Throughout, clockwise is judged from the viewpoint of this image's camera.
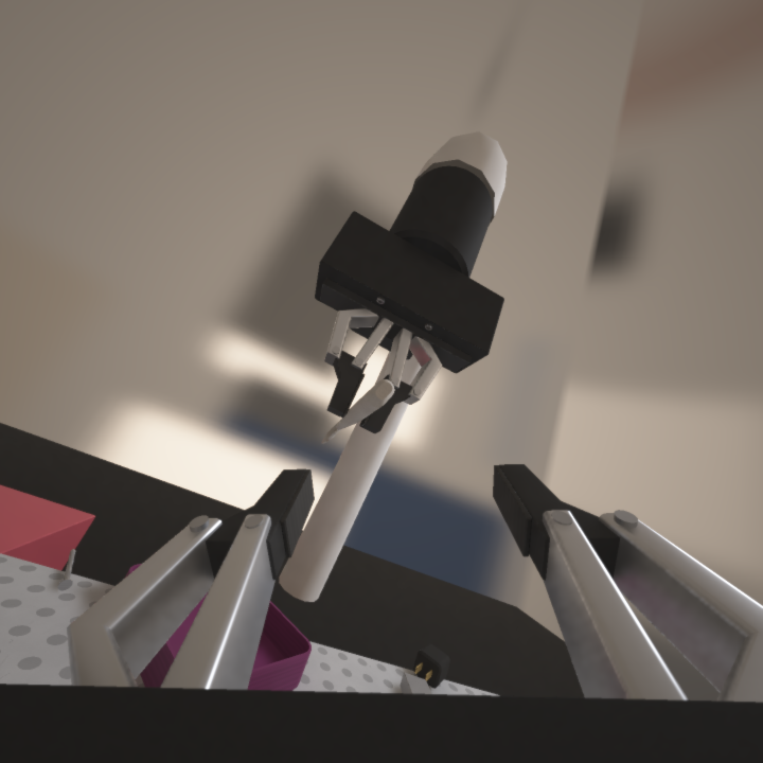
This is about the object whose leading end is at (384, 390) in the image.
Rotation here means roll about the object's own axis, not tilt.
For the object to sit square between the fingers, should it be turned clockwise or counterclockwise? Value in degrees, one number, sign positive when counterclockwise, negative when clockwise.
18.4

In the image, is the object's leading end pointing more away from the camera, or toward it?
toward
